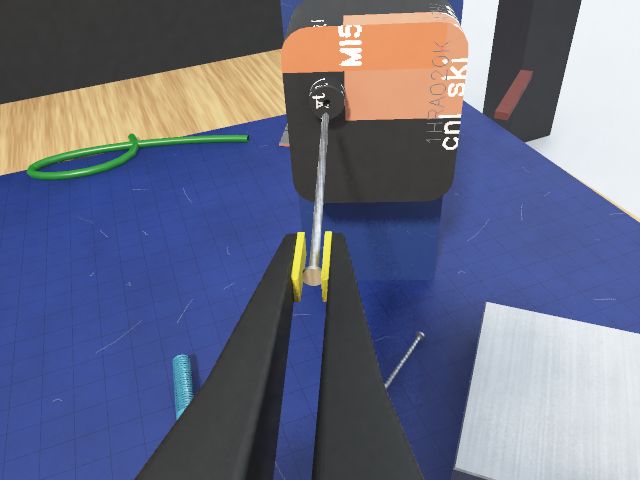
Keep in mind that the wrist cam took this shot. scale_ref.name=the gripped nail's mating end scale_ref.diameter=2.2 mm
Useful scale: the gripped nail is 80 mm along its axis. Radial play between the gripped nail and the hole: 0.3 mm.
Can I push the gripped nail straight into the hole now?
Yes. It's lined up and straight, so slide it straight in.

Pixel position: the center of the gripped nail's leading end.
(326, 112)

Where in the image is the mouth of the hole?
(326, 103)

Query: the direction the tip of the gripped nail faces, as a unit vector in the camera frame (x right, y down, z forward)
[0.04, -0.63, 0.78]

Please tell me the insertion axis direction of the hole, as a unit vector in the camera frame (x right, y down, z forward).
[0.05, -0.63, 0.78]

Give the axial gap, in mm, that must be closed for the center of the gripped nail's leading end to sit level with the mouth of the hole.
7 mm

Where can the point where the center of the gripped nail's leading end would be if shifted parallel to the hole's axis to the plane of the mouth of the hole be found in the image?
(326, 103)

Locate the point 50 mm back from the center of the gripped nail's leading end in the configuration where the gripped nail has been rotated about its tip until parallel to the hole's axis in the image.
(318, 199)
